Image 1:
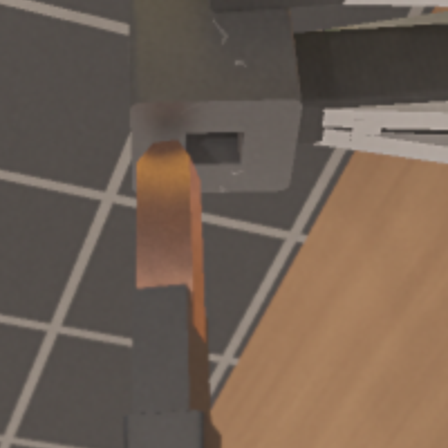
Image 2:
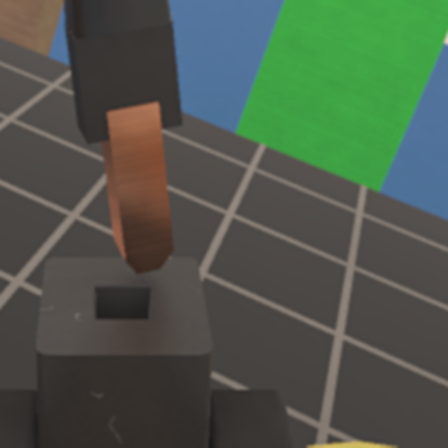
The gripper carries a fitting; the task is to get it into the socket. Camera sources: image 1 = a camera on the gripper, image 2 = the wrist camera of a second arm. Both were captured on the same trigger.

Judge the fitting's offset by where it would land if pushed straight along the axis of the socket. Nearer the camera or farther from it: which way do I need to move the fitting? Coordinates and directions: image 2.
Nearer the camera.
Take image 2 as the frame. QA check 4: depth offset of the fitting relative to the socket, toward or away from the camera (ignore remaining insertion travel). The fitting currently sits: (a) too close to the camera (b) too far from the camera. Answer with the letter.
b
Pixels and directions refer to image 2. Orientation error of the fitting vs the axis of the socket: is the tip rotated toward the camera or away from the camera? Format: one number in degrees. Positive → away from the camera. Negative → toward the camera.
-1
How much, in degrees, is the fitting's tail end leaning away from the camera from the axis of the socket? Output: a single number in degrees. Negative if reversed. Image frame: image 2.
1
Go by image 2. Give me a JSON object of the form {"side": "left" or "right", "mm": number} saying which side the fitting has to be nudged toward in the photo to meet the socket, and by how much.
{"side": "left", "mm": 2.3}
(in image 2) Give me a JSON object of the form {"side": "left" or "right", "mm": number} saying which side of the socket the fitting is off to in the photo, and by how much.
{"side": "right", "mm": 2.3}
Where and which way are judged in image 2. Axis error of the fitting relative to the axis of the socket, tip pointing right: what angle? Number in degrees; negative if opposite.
7
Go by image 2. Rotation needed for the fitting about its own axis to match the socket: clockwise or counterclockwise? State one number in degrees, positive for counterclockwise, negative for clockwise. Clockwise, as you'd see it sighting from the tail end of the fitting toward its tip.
-13
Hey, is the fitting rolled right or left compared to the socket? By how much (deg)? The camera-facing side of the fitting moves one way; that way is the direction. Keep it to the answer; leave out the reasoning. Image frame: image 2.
Right, 13°
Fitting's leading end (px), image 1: (168, 146)
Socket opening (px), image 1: (213, 149)
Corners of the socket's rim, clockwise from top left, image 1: (186, 134), (243, 132), (240, 163), (185, 165)
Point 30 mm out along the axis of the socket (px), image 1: (232, 445)
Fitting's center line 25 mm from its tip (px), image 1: (172, 403)
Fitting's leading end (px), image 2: (145, 266)
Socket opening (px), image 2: (122, 301)
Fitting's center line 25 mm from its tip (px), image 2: (119, 41)
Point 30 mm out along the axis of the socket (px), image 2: (124, 17)
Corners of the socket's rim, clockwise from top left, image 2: (95, 285), (149, 285), (152, 318), (94, 318)
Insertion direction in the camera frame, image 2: [0.00, 0.95, 0.30]
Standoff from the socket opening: 1.2 mm
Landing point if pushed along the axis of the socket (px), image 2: (145, 276)
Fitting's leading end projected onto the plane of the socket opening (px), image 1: (168, 136)
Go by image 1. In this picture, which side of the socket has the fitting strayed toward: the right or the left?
It has strayed toward the left.
